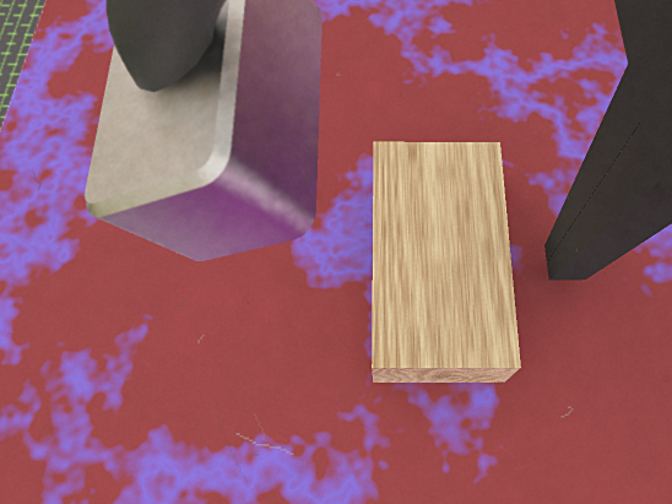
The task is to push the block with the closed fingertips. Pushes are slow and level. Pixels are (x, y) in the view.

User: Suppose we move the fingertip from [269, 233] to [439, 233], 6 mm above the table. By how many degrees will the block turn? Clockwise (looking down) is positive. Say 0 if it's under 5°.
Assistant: 18

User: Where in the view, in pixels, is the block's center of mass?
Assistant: [437, 260]

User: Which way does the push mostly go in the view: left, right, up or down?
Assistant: right
